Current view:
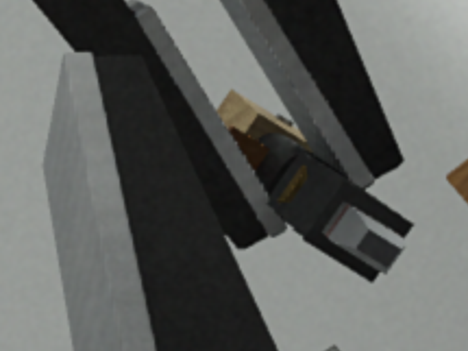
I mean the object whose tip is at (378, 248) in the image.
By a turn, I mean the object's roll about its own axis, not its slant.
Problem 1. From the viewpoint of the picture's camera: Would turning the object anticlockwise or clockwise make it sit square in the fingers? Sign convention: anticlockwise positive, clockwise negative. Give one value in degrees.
-27
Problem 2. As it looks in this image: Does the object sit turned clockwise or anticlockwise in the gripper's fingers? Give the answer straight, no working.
Anticlockwise
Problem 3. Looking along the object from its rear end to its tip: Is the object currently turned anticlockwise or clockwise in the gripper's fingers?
Clockwise
